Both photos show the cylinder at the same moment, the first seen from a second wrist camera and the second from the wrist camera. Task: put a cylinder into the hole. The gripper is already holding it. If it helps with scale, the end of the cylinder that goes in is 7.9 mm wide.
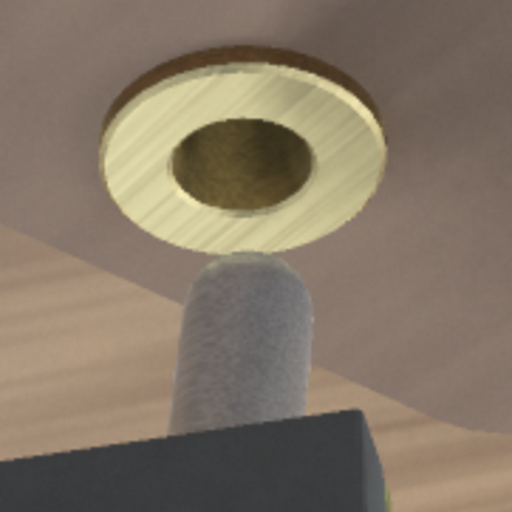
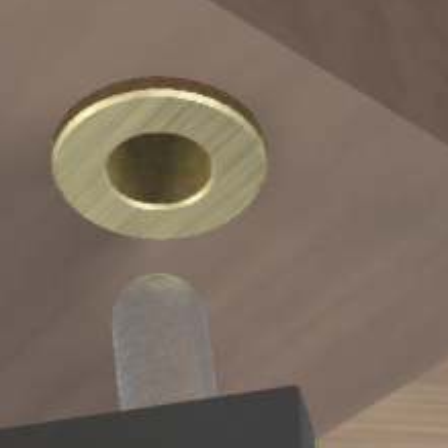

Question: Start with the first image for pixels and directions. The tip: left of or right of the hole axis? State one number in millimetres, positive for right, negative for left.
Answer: 0.6

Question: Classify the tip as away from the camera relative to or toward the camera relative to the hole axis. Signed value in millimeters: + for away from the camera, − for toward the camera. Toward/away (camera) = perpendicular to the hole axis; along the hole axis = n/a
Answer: -2.8

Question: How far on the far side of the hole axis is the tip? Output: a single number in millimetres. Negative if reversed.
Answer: -2.8

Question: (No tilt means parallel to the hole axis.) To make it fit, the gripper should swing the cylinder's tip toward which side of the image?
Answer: Left
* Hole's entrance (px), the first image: (242, 169)
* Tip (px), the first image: (253, 264)
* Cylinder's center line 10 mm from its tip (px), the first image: (238, 402)
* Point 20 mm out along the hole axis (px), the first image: (248, 427)
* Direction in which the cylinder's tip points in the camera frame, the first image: [0.11, -0.86, 0.50]
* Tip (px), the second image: (154, 284)
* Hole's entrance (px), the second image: (159, 172)
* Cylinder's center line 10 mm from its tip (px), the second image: (166, 382)
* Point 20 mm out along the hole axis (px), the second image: (158, 364)
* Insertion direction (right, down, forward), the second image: [0.00, -0.85, 0.52]
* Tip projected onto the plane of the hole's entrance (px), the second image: (154, 194)
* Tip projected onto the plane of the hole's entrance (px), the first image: (250, 140)
